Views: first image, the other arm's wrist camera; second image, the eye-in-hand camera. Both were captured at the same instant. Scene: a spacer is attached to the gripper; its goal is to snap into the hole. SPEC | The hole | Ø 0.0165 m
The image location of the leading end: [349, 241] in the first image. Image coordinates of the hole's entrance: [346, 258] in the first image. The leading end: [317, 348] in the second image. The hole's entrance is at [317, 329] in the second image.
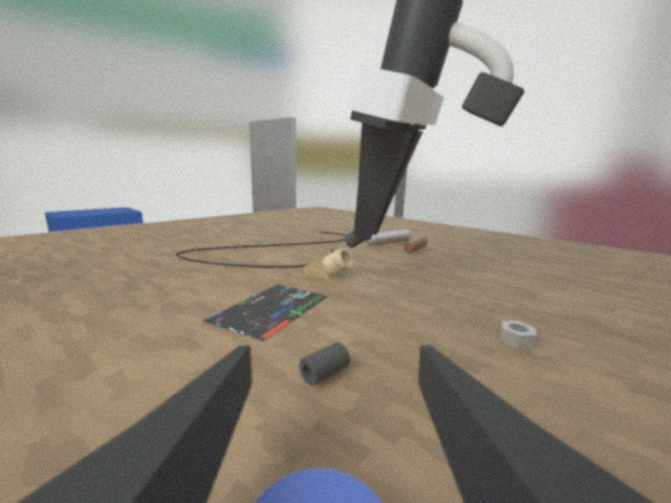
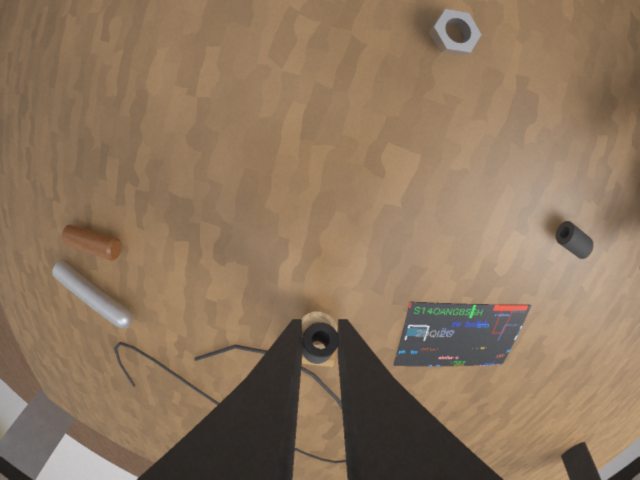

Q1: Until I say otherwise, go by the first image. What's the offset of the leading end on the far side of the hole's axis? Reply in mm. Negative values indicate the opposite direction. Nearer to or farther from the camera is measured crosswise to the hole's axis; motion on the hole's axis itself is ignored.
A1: -2

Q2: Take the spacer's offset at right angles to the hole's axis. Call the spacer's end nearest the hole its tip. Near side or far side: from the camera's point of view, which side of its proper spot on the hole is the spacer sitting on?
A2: Near side

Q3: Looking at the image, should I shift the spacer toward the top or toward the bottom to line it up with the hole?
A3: Shift it toward the bottom of the image.

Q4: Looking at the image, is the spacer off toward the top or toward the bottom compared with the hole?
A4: It's off toward the top of the image.

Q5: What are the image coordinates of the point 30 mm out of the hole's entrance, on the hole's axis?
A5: [371, 246]

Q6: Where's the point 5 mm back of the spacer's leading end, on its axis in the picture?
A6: [353, 239]

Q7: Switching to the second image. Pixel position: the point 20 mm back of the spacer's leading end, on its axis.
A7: [320, 341]

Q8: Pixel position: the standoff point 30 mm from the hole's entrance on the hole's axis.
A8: [316, 309]

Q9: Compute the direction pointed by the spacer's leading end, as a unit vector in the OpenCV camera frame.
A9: [-0.07, 0.50, 0.86]

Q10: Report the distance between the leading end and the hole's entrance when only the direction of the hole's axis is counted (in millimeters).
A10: 12 mm

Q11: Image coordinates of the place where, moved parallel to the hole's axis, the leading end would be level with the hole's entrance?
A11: [317, 354]

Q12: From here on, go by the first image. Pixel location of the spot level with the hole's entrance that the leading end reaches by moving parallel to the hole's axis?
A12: [339, 246]
